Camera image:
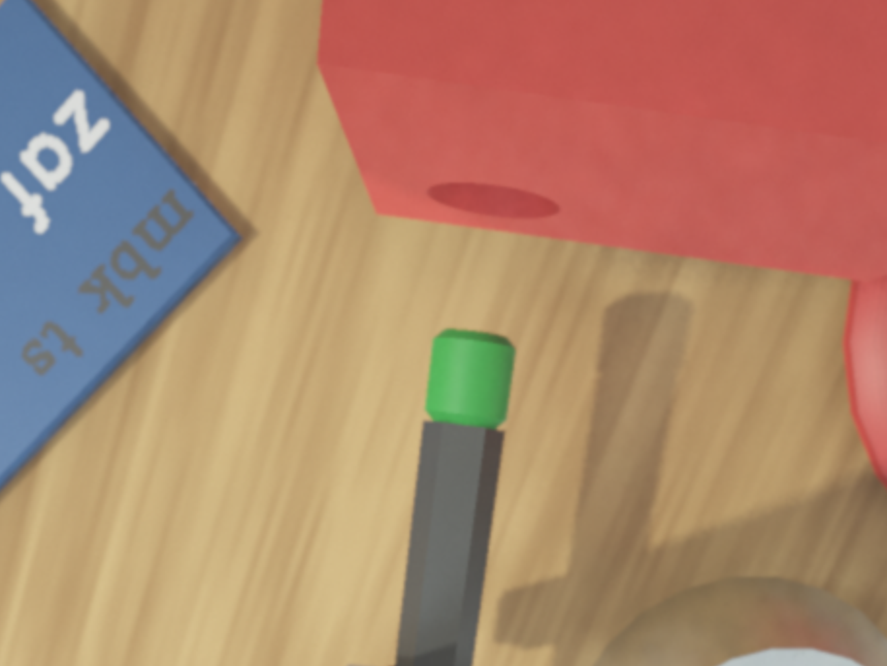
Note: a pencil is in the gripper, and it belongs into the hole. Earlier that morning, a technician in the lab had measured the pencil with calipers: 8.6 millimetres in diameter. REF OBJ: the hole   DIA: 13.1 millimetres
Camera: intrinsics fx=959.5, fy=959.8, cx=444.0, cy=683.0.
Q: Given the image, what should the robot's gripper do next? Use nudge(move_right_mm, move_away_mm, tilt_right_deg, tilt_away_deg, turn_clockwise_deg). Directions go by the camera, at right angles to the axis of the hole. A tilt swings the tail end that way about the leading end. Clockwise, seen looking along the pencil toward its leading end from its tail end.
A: nudge(0.0, 0.0, 0, 0, 0)
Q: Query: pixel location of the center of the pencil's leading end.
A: (475, 333)
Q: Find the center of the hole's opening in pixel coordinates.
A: (493, 201)
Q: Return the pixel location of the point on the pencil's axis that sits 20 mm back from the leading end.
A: (450, 533)
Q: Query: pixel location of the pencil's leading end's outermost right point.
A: (508, 338)
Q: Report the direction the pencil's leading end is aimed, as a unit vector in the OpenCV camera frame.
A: [0.13, -0.96, -0.26]
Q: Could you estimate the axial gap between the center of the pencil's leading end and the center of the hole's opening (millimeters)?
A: 12.2 mm
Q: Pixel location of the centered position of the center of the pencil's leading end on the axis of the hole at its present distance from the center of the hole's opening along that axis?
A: (476, 333)
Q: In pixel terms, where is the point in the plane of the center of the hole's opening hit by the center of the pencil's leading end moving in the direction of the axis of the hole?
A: (493, 201)
